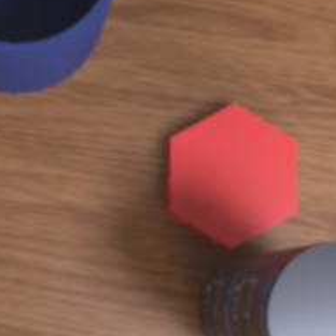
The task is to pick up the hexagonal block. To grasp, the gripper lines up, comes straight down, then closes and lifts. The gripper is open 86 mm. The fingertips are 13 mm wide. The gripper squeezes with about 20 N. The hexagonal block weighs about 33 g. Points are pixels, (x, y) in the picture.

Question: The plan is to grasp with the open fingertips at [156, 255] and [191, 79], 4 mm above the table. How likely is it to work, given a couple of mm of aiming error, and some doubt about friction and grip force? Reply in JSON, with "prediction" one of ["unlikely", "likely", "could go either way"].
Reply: {"prediction": "could go either way"}
